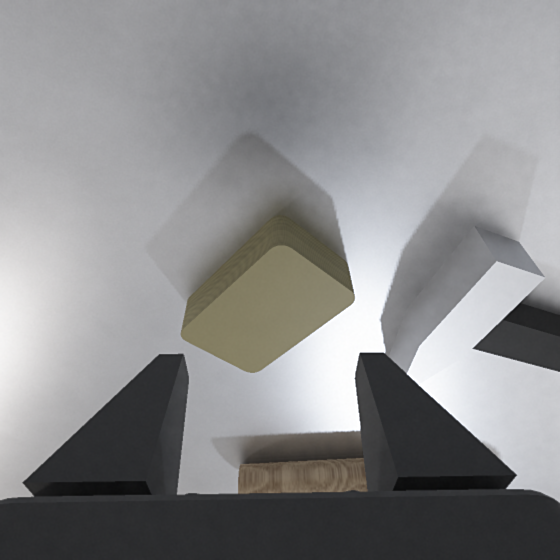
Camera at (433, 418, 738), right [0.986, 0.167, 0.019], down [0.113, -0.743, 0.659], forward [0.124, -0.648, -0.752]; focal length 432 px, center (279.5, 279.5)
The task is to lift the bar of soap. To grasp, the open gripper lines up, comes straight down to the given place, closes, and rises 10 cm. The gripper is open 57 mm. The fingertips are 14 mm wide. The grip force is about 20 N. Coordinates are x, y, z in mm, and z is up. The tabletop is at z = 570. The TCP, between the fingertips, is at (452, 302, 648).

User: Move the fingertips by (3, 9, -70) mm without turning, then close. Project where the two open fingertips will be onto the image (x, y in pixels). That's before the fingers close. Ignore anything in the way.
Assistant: (215, 226) and (344, 225)

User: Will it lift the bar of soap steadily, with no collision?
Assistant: No.

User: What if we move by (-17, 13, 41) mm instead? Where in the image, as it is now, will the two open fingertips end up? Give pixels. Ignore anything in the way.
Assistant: (93, 463) and (331, 460)

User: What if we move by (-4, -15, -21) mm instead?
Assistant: (183, 345) and (328, 343)

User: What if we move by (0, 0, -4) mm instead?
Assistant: (188, 357) and (354, 355)
